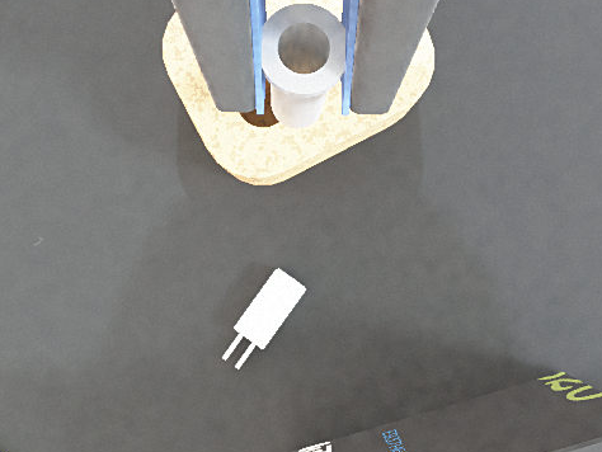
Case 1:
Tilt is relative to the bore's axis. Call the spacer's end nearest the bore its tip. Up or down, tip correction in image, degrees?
Up 4°

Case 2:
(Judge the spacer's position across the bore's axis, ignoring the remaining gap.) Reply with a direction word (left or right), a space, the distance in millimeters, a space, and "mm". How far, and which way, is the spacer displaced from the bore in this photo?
right 6.8 mm

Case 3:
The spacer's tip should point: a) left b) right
b

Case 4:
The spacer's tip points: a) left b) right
a

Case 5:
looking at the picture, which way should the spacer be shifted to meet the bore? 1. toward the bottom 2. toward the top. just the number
2

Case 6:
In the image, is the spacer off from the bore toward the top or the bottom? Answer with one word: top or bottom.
bottom
